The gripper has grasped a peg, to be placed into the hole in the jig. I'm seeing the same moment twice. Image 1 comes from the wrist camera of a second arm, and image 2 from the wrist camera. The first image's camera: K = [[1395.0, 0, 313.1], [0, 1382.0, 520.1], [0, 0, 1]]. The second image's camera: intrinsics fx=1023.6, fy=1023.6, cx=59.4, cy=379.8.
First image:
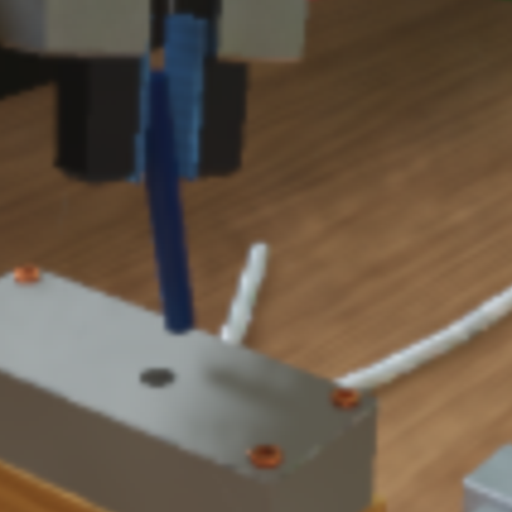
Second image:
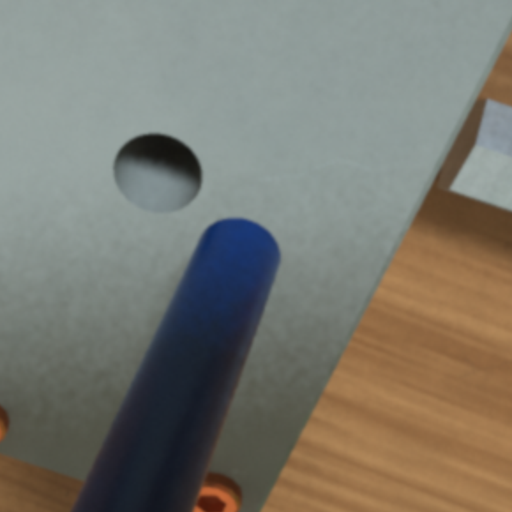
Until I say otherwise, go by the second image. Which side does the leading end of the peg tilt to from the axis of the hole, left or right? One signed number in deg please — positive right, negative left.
5
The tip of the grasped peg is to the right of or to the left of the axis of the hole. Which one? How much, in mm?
right, 8 mm
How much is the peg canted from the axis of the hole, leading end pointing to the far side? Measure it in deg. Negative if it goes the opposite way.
1
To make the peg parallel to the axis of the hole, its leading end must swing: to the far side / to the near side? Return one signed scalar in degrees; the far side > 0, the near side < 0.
-1
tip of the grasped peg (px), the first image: (180, 325)
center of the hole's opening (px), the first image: (157, 377)
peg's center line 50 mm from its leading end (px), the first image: (150, 87)
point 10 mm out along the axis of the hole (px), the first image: (155, 333)
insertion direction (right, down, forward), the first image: [-0.02, 0.80, 0.60]
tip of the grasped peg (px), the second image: (238, 254)
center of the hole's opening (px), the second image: (157, 174)
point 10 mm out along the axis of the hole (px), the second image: (132, 241)
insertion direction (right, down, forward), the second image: [0.26, -0.65, 0.71]
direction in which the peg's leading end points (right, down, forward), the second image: [0.34, -0.61, 0.72]
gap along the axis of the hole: 8 mm
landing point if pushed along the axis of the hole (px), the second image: (251, 198)
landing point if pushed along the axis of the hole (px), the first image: (181, 360)
